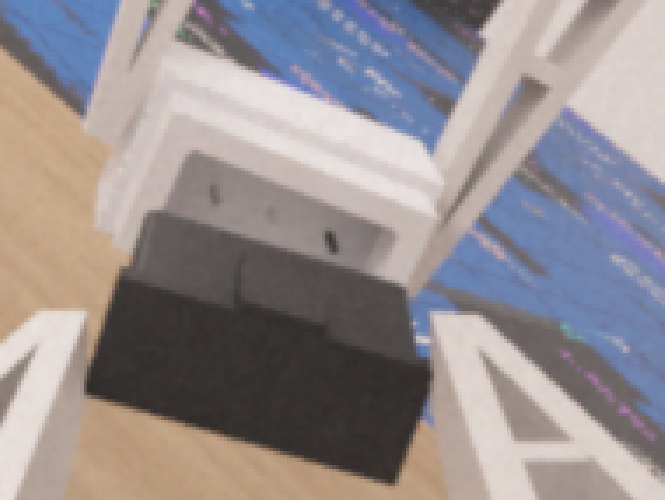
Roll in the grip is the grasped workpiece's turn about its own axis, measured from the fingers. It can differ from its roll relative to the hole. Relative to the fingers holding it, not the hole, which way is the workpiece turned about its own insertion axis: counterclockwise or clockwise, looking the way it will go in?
Clockwise
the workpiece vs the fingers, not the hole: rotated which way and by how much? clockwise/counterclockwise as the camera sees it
clockwise, 17°
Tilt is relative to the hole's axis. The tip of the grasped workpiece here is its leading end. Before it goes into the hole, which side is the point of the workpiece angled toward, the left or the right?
It's angled toward the right.
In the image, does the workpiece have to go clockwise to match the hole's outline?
Yes.
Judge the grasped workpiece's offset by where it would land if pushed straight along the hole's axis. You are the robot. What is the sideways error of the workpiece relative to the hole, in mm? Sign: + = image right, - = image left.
-2 mm
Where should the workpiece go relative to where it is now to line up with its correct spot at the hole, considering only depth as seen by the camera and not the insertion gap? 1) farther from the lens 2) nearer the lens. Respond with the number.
1
